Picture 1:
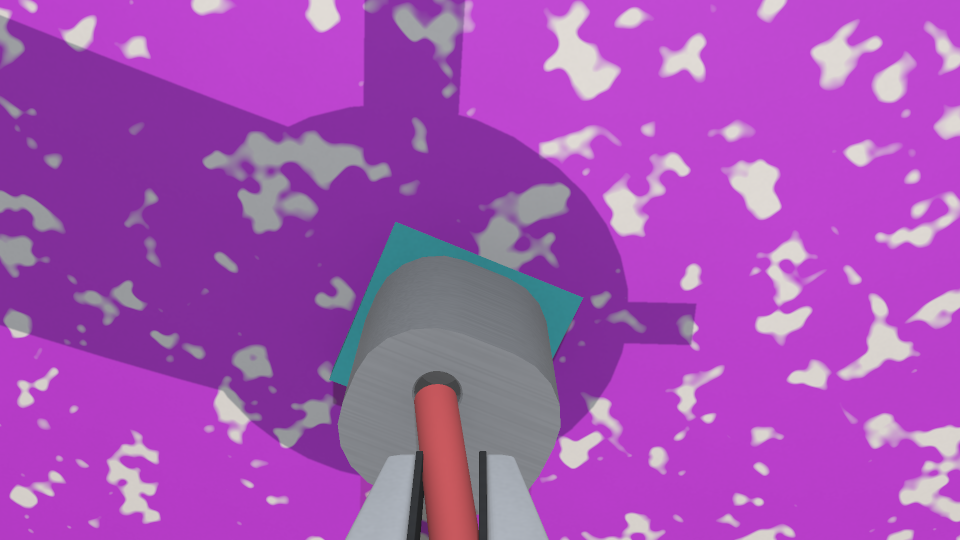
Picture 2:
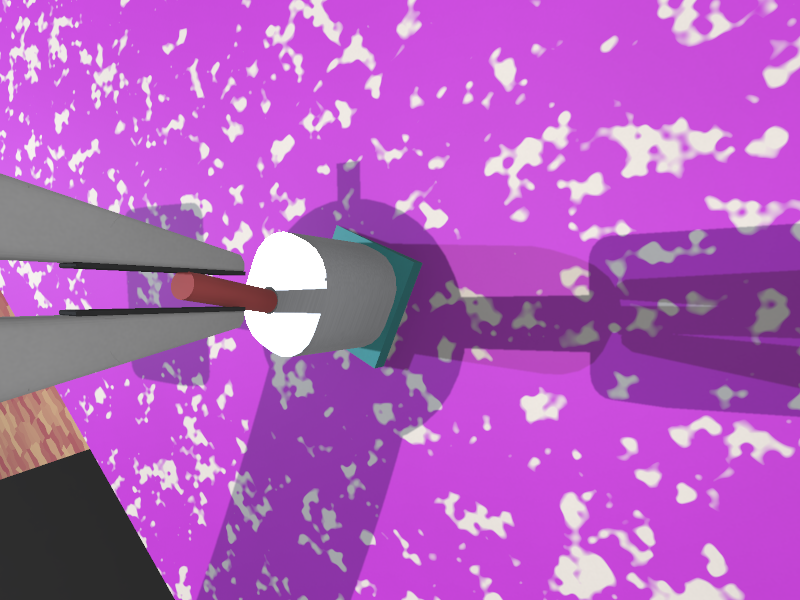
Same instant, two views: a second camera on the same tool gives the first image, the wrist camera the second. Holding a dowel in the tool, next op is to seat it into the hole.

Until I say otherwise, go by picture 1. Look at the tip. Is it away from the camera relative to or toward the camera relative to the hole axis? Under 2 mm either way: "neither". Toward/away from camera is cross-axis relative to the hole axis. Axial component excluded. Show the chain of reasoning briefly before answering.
Picture 1: tip at [435, 400], hole at [437, 393]
Picture 2: tip at [267, 301], hole at [268, 300]
Let g be the gap along the axis, d the offset away from picture 1's camera, and s the offset to the right in picture 1
s ≈ -0.2 mm
In picture 1 it looks 1.0 mm out along the axis: 0.47 g + 0.88 d = 1.0
In picture 2 it looks 0.4 mm out along the axis: 0.76 g - 0.65 d - 0.08 s = 0.4
Solving: g = 1.0 mm, d = 0.6 mm
Answer: neither

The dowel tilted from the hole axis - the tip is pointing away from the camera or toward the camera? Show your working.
If it were straight, the dowel would be seen about 29° from end-on
It's seen about 42° from end-on
Its tail end leans 42 - 29 = 13° away from the camera, so its tip points toward the camera
Answer: toward

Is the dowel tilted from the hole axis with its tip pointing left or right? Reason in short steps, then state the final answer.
Tip at [435, 400]
20 mm back along its center line: [449, 502]
If it were straight, that would be at [428, 475]
The difference has a component of 23.1 px right
At about 7.72 px/mm, that's 23.1 / 7.72 = 3.0 mm
Its tail end leans asin(3.0 / 20) = 9° that way, so its tip points left
Answer: left
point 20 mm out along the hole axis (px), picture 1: [431, 467]
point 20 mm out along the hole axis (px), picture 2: [202, 300]
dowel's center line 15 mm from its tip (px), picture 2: [229, 293]
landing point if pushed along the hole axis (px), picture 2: [270, 301]
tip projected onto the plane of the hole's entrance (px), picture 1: [435, 397]

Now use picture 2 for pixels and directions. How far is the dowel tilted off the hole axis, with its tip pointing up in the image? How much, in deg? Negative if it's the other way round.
-7

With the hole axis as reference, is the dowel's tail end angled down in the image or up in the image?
up
